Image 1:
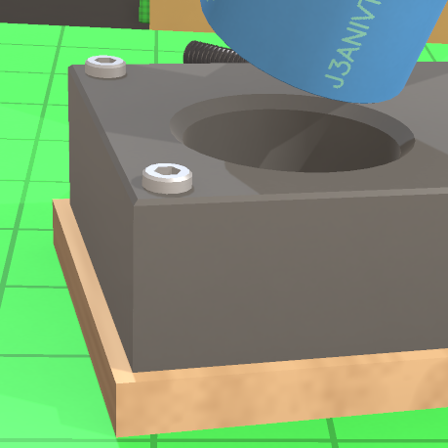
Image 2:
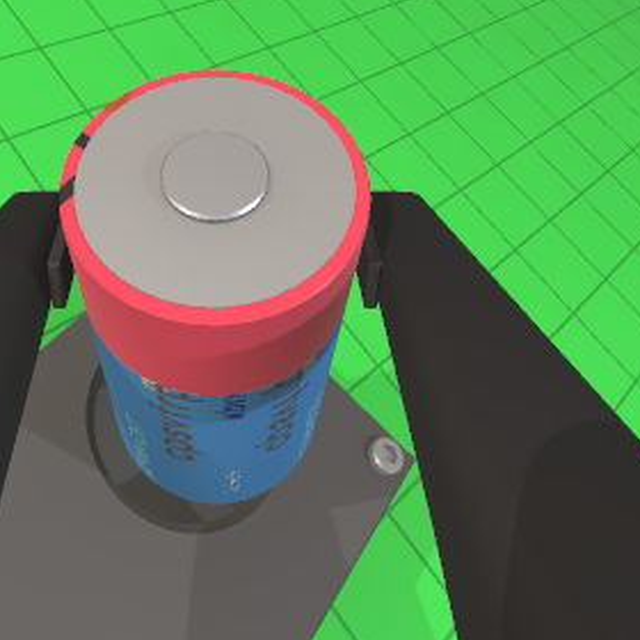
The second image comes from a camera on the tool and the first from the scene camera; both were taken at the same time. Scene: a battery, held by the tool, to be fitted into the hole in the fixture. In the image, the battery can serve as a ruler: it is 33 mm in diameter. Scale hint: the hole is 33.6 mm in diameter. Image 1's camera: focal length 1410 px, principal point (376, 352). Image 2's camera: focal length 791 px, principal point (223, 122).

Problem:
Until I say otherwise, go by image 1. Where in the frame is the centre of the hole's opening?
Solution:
(293, 130)

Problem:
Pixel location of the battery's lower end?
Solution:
(304, 39)

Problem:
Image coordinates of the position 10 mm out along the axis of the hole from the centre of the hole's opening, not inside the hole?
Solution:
(296, 65)

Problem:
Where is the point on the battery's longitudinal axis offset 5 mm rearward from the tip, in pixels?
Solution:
(316, 10)

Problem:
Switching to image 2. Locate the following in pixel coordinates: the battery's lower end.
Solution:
(217, 397)

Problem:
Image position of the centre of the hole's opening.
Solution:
(189, 418)

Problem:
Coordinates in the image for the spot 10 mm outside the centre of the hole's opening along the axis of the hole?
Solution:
(209, 397)

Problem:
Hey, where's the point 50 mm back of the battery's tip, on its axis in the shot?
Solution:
(215, 234)

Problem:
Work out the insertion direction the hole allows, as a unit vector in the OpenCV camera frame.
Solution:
[-0.38, 0.61, 0.69]

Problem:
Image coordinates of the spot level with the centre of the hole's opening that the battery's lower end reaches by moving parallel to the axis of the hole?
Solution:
(188, 426)

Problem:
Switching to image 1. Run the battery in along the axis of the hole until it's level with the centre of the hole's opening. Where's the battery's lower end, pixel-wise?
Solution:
(298, 128)

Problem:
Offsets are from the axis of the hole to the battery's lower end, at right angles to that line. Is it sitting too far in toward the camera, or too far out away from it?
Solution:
Too far out away from it

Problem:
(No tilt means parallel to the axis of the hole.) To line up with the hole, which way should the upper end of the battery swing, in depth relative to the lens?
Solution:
Away from the lens

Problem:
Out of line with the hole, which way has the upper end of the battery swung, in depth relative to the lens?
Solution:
Toward the lens

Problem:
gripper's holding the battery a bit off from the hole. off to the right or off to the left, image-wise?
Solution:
to the right

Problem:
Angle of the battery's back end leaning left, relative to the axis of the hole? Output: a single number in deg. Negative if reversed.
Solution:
-18.8

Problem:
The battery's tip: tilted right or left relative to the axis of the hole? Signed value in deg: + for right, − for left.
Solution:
-18.8
